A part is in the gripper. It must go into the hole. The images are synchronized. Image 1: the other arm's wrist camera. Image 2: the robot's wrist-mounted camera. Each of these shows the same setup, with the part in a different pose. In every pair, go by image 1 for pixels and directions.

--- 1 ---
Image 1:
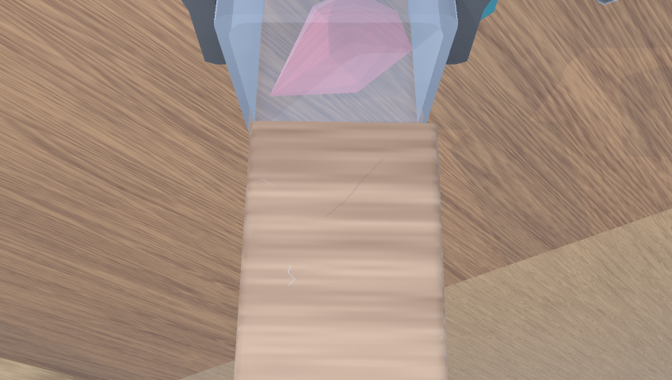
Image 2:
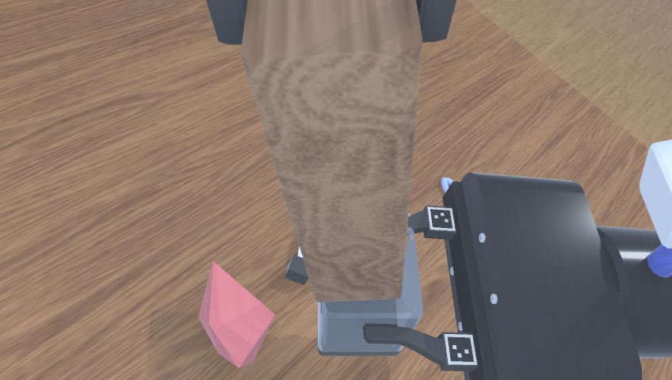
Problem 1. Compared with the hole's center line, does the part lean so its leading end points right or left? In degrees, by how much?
1° right

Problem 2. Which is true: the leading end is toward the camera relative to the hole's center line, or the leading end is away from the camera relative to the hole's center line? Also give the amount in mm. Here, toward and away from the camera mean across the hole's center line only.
8.0 mm away

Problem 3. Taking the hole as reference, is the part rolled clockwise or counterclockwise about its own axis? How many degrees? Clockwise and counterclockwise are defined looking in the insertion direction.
0°

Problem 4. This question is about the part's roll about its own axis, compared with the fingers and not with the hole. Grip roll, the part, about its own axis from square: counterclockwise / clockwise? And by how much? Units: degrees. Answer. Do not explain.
0°
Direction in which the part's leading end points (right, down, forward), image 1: [0.02, -0.96, 0.27]

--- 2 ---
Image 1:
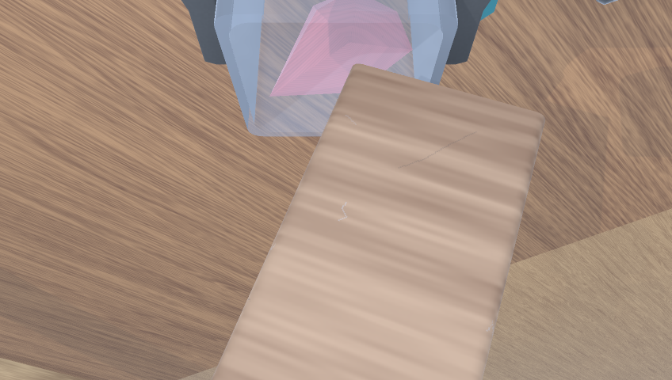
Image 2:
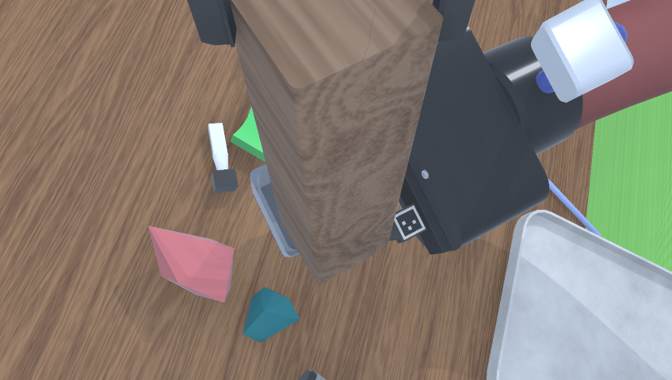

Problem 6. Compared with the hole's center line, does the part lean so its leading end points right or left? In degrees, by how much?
20° right

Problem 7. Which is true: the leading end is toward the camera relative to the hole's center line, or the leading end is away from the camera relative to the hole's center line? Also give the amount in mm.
2.9 mm away

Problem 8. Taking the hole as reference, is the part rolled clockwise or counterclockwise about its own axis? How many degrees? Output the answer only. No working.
3° counterclockwise

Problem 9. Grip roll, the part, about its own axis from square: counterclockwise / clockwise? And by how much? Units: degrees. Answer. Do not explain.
30° counterclockwise
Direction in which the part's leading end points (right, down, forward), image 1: [0.35, -0.85, 0.39]

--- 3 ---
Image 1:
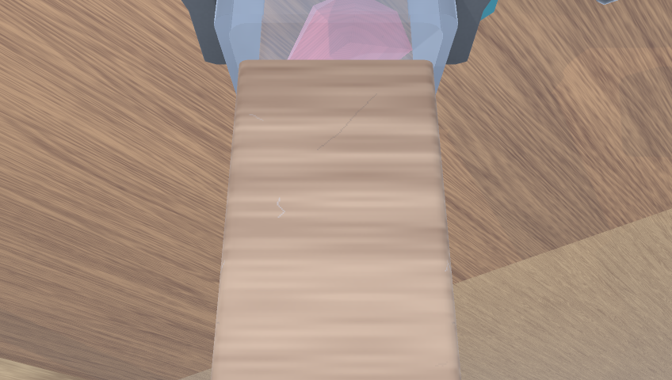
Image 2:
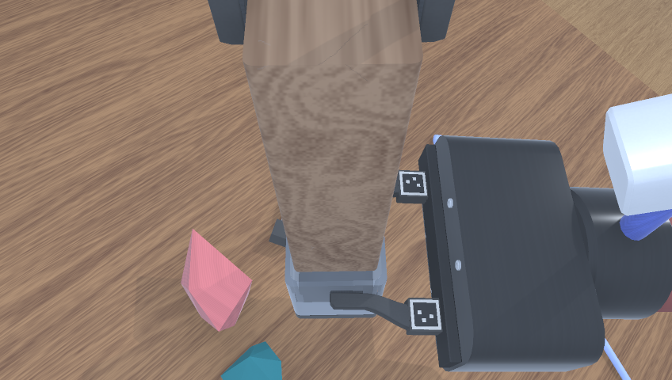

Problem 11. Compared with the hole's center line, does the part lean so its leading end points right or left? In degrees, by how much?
0°

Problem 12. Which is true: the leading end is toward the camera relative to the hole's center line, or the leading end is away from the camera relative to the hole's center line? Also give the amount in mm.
0.0 mm

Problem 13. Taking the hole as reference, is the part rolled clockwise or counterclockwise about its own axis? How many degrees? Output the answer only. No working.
0°

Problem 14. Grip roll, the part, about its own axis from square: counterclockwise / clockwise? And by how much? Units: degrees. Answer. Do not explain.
0°
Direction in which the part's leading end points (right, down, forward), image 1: [0.00, -0.92, 0.39]
